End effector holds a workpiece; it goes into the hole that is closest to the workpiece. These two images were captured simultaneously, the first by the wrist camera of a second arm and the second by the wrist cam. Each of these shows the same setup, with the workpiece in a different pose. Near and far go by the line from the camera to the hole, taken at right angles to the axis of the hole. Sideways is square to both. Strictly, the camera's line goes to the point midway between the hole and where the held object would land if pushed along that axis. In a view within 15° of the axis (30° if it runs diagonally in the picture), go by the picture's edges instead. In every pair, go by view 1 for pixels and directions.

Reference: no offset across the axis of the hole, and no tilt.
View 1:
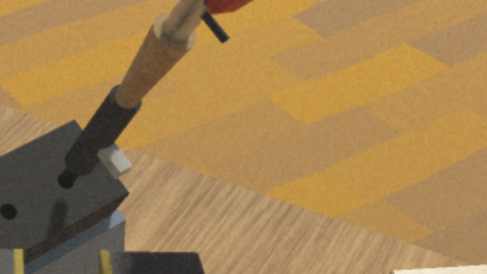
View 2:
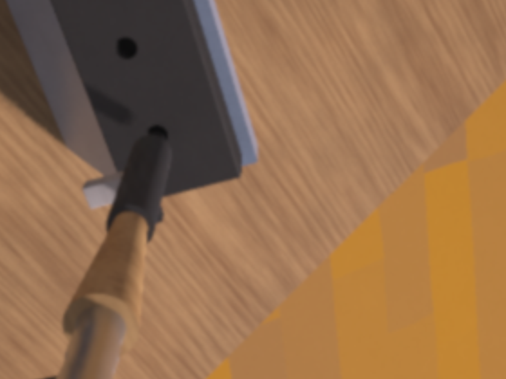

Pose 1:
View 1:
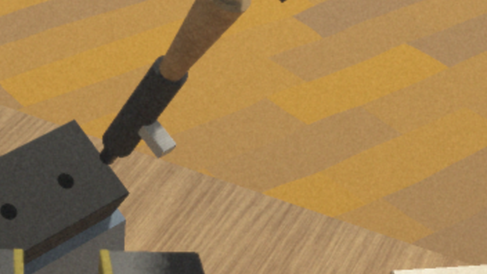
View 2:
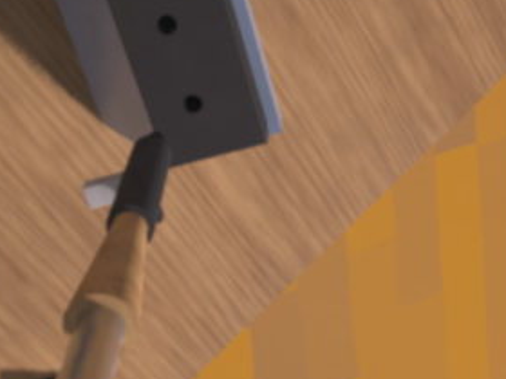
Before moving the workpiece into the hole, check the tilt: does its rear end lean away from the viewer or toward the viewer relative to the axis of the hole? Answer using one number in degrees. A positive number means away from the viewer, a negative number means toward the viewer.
1
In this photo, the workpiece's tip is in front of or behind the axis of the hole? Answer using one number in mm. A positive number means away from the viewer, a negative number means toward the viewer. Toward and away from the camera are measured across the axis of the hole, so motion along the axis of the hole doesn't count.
-3
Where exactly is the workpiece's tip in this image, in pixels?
(106, 157)
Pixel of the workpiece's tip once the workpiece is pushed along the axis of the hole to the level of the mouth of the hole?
(73, 200)

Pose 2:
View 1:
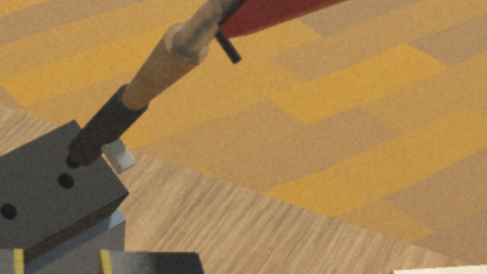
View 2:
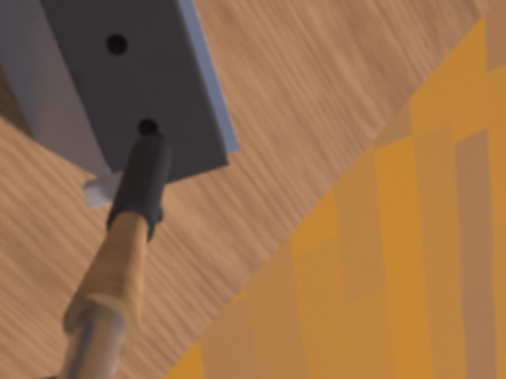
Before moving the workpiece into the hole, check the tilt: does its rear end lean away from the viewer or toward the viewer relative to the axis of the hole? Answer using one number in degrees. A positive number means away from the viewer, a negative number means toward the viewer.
-5
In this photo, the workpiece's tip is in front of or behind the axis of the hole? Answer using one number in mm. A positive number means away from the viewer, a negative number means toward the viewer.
1
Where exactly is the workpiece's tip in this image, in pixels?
(72, 161)
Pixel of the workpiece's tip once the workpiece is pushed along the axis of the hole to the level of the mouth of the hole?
(62, 175)

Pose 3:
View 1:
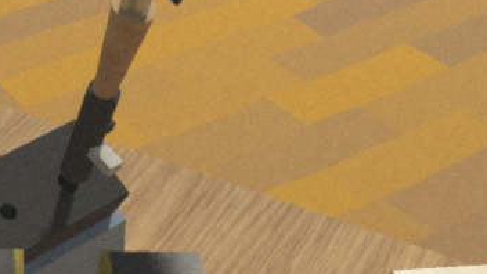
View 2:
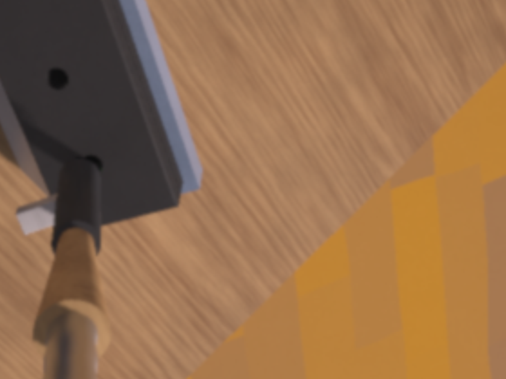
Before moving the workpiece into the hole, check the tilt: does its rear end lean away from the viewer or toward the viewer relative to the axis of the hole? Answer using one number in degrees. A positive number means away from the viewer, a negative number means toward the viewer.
4
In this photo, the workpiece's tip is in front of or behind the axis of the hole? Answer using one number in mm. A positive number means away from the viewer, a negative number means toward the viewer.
-1
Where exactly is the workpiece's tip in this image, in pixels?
(69, 188)
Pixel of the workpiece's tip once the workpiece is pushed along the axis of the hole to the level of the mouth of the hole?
(68, 188)
